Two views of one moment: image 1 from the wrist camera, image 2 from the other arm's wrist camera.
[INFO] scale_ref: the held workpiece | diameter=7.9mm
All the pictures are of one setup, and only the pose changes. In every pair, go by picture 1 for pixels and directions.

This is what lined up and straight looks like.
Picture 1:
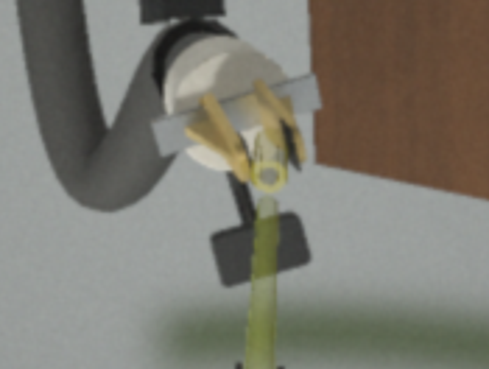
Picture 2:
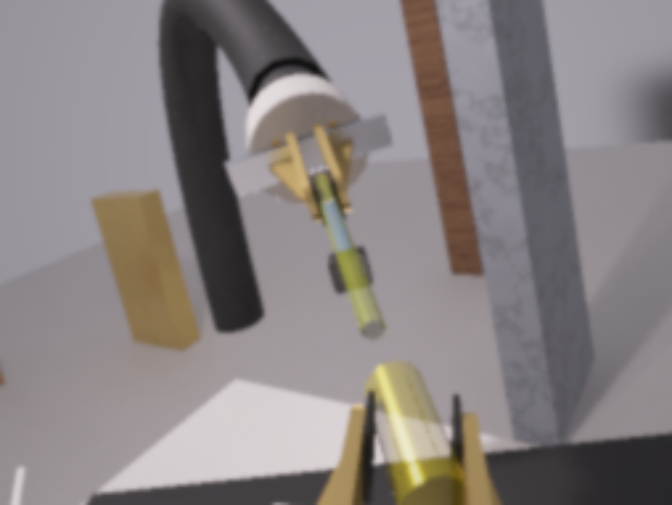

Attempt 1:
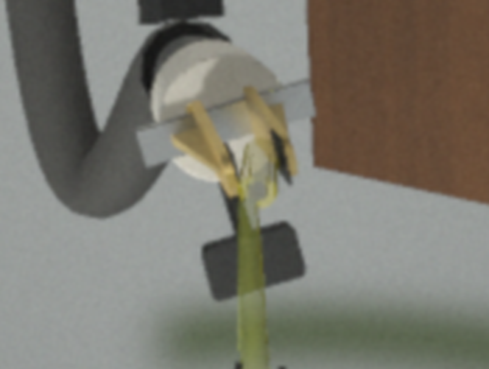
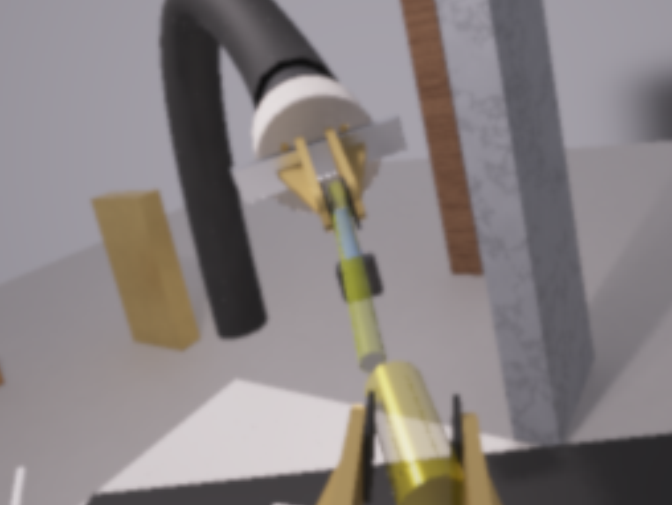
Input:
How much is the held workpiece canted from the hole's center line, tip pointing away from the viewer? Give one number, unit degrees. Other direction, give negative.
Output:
1.1

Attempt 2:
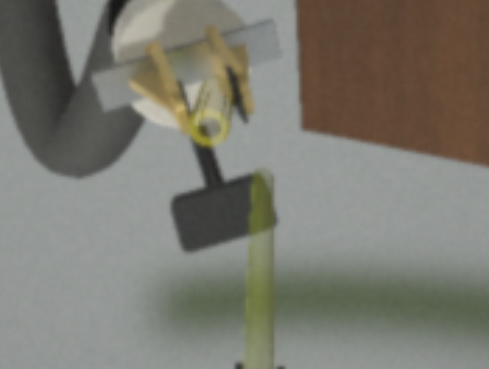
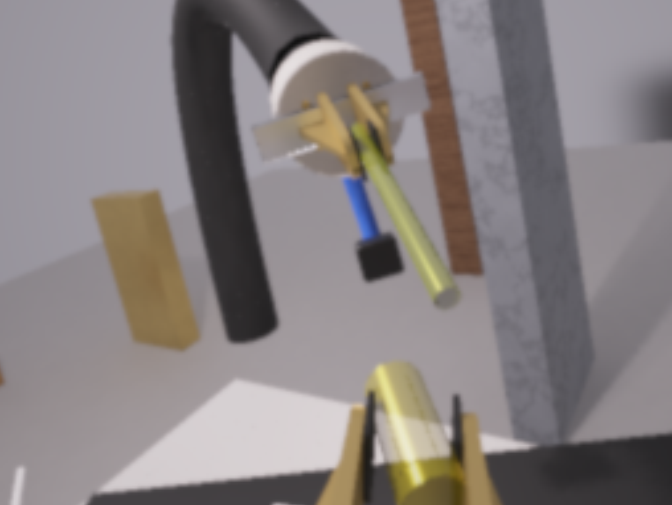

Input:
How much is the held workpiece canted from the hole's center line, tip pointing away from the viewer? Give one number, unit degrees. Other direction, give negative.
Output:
-4.4
